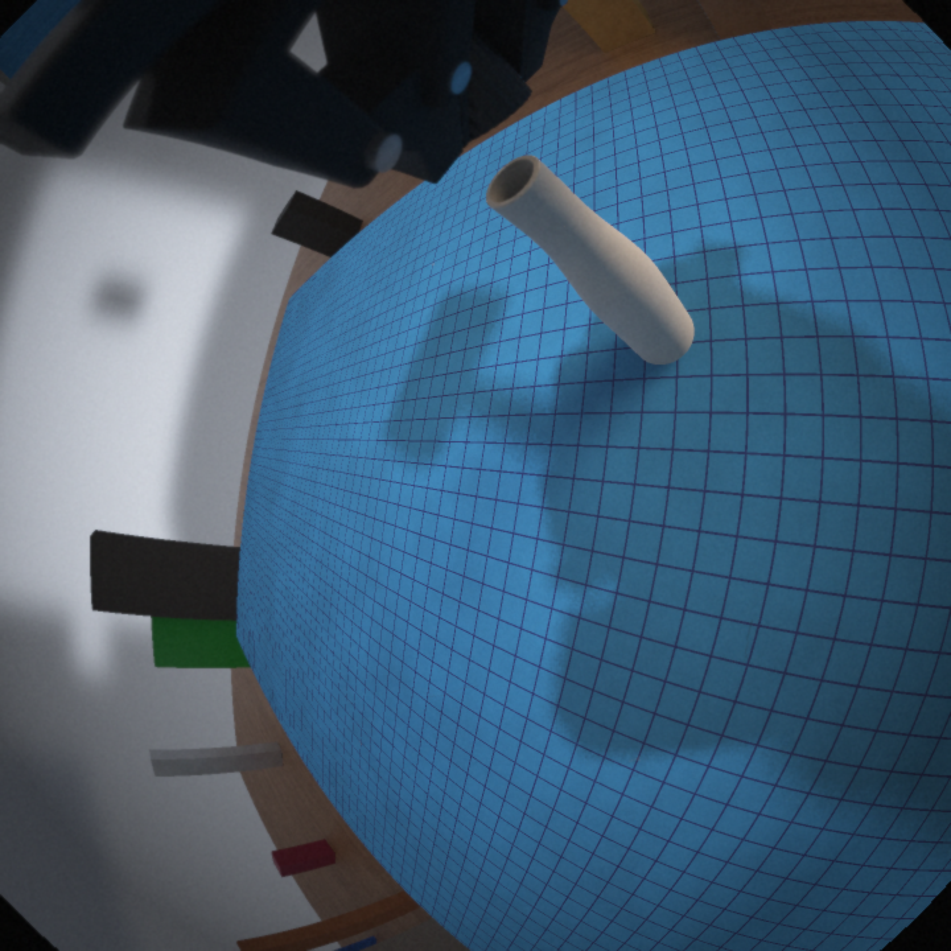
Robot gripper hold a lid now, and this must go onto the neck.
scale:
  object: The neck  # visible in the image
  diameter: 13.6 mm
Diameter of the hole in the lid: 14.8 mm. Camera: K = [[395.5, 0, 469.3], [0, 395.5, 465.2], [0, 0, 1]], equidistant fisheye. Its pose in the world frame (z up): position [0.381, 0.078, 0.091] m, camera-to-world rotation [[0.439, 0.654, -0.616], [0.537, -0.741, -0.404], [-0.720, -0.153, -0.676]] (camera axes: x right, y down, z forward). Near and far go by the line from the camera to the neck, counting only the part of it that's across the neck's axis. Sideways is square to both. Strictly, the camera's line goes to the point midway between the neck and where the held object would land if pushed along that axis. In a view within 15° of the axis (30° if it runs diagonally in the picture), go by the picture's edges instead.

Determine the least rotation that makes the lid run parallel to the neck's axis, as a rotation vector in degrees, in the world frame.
[10, 3, 0]
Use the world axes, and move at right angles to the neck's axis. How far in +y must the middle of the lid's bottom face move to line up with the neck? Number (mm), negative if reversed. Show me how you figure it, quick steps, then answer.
Move right ≈ -7.4 mm, along [0.32, 0.95, 0.00]
Move away from the camera ≈ -5.4 mm, along [-0.95, 0.32, 0.00]
y: -7.4 × 0.95 + -5.4 × 0.32 = -8.8 mm
=> -8.8
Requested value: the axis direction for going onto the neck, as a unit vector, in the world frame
[0.00, 0.00, -1.00]
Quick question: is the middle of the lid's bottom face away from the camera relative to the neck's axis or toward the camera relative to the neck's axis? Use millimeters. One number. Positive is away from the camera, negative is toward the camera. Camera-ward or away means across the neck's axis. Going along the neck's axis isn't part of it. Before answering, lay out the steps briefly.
Leading end at x=490, y=115, neck at x=510, y=180
Gap along the axis ≈ 10.3 mm
Pushed straight on, it lands at x=527, y=146
Its miss has a component of 12.6 px away from the camera
Scale that way ≈ 2.34 px/mm
Offset = 12.6 / 2.34 = 5.4 mm
=> +5.4
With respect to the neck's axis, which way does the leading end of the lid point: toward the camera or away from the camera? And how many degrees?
Toward, 6°
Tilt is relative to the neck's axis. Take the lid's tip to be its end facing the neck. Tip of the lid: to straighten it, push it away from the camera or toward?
Away
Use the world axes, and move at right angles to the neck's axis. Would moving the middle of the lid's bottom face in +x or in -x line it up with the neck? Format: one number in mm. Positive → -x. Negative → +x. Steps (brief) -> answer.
Move right ≈ -7.4 mm, along [0.32, 0.95, 0.00]
Move away from the camera ≈ -5.4 mm, along [-0.95, 0.32, 0.00]
x: -7.4 × 0.32 + -5.4 × -0.95 = 2.8 mm
=> -2.8
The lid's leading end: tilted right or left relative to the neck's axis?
Left
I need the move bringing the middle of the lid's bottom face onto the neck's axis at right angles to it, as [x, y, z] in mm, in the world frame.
[2.8, -8.7, 0.0]
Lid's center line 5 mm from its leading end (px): x=472, y=97
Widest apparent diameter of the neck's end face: 68 px
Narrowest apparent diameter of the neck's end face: 33 px
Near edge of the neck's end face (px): x=523, y=193
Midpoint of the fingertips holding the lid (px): x=466, y=104
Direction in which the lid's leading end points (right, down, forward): [0.64, 0.30, 0.70]
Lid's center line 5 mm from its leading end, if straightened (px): x=470, y=99
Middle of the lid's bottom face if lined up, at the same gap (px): x=471, y=149
